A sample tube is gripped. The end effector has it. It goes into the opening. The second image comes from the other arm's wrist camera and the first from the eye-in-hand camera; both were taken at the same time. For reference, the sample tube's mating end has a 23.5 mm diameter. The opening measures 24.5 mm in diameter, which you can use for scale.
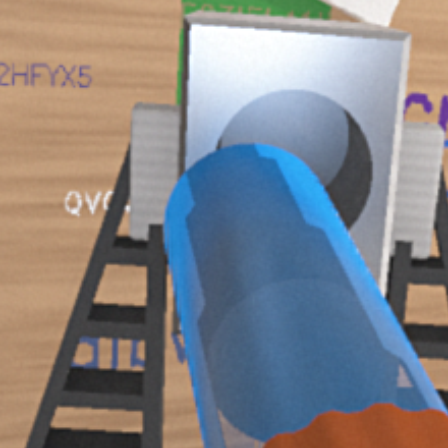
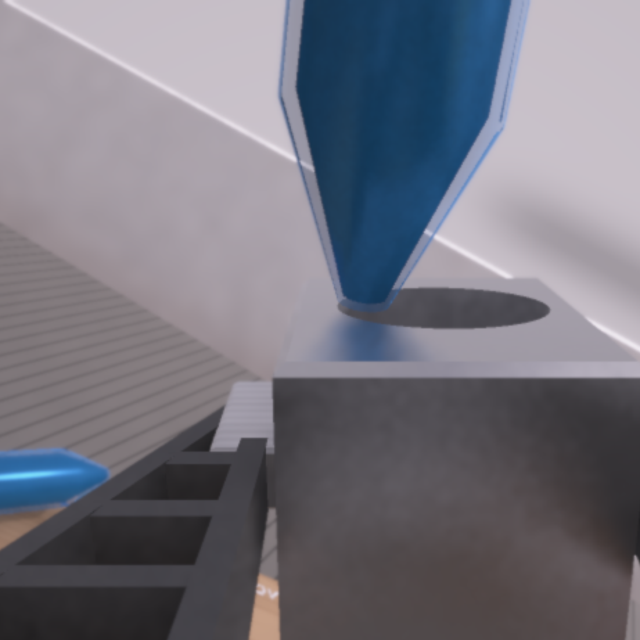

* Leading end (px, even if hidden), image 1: (231, 182)
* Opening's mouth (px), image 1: (292, 173)
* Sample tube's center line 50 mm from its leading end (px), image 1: (276, 307)
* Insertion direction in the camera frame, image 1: [-0.02, -0.38, 0.92]
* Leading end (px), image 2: (363, 302)
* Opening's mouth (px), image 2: (442, 305)
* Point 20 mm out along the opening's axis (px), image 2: (448, 124)
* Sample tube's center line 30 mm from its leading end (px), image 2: (404, 15)
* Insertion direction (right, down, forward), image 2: [0.00, 0.95, 0.31]
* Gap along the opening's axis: 1 mm
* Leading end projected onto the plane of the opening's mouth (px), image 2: (363, 309)
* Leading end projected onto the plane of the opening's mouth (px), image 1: (231, 181)

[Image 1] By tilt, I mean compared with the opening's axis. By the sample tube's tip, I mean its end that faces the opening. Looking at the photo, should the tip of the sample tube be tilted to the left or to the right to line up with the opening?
To the right.

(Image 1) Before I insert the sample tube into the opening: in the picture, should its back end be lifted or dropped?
Lifted

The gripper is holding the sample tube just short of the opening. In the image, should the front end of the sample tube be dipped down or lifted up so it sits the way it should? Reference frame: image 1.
down

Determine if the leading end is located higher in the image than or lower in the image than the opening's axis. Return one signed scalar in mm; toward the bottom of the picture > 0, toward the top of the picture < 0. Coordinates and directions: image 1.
1

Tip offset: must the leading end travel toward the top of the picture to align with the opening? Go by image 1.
Yes

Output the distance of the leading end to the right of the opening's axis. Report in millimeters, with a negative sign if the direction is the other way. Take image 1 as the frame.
-9

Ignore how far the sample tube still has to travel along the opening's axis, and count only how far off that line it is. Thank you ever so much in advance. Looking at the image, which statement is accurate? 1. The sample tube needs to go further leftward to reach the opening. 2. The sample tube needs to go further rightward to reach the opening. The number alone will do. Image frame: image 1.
2
